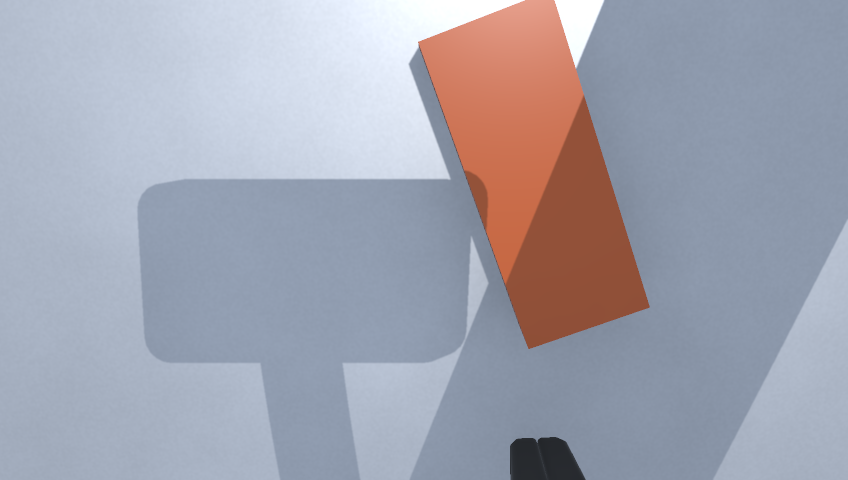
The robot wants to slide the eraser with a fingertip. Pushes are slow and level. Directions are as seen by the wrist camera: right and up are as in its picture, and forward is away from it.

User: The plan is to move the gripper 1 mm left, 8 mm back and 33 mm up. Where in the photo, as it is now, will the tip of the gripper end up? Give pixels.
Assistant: [537, 280]

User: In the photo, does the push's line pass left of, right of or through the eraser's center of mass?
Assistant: Through it

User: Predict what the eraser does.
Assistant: It slides along with almost no turn.

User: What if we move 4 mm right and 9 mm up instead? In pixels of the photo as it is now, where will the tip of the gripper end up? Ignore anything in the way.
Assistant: [558, 404]

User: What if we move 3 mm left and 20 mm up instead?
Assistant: [523, 346]
